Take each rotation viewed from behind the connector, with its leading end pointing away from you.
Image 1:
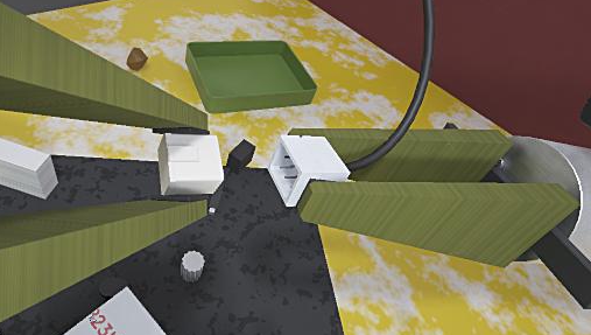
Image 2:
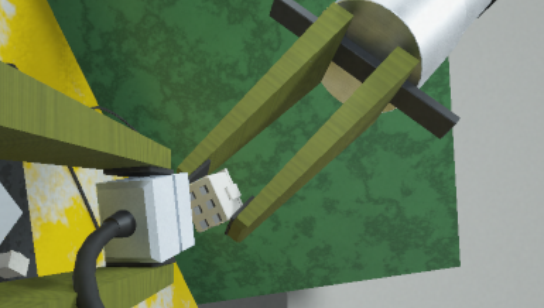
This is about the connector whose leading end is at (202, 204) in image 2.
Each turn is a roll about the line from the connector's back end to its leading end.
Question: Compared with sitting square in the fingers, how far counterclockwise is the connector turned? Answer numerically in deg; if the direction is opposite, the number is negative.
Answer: 27
